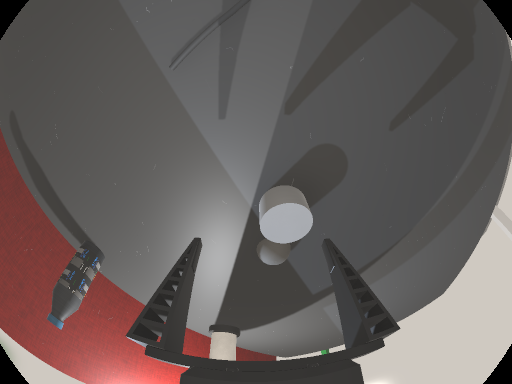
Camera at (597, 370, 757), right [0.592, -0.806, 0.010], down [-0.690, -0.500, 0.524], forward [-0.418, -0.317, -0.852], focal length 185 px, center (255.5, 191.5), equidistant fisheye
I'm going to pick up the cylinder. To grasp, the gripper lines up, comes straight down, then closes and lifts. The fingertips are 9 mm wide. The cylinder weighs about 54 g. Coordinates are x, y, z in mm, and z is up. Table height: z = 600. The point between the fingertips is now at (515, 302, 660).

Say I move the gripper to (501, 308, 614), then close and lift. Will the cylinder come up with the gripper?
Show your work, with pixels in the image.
Open fingertips: (200, 212) and (296, 214)
Their height above the table: 14 mm
Way in: a finger hits the cylinder at (301, 222).
Answer: No
